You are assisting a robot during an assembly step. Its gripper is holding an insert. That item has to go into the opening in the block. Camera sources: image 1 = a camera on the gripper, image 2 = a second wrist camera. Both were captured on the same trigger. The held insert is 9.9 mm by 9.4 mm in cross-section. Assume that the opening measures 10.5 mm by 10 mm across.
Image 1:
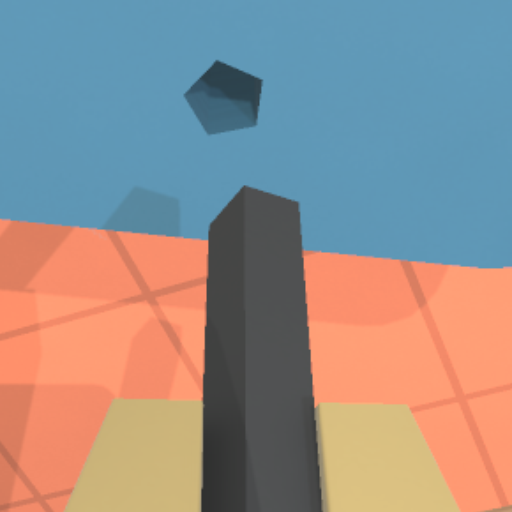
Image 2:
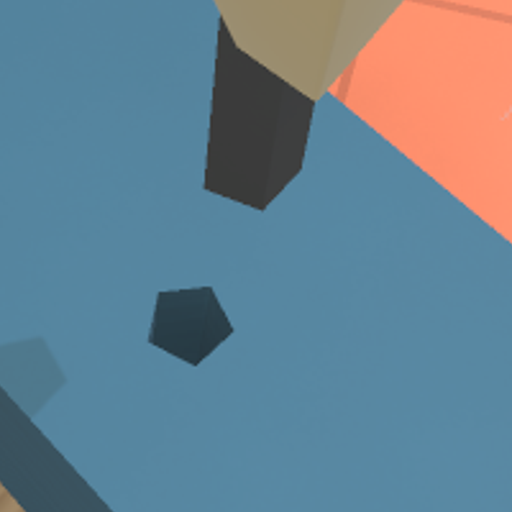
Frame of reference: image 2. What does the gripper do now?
Twist the insert 5.4 degrees clockwise, as seen from its rear end. Shift the insert 3.4 mm left and 1.1 mm farther from the camera. Then slide it straight in.
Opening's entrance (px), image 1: (225, 99)
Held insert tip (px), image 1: (257, 226)
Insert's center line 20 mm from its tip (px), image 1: (260, 332)
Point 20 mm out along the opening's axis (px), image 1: (225, 164)
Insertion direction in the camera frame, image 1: [0.02, -0.51, 0.86]
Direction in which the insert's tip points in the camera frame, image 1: [0.03, -0.54, 0.84]
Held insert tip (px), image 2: (248, 165)
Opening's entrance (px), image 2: (189, 323)
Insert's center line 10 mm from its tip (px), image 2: (257, 108)
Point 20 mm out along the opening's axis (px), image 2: (202, 239)
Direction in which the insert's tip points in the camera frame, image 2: [-0.11, 0.66, 0.74]
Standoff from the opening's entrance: 37.3 mm
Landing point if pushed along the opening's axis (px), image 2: (215, 336)
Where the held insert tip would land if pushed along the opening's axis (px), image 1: (252, 94)
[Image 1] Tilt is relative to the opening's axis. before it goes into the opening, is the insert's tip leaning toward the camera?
yes
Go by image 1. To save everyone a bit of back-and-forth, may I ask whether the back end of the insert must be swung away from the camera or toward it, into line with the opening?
Toward
